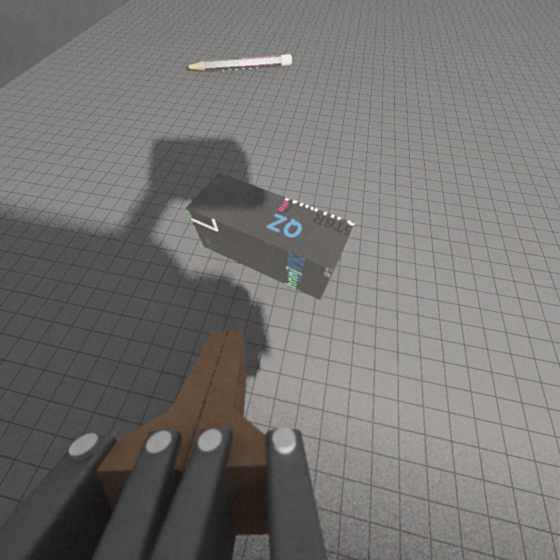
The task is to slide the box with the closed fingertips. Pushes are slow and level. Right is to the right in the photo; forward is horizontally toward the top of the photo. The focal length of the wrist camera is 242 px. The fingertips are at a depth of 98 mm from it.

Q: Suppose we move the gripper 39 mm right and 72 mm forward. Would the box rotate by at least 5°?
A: Yes

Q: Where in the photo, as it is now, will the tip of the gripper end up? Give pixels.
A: (314, 219)

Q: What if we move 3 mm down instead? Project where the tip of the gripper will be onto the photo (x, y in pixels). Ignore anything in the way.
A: (231, 357)

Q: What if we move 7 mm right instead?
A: (247, 355)
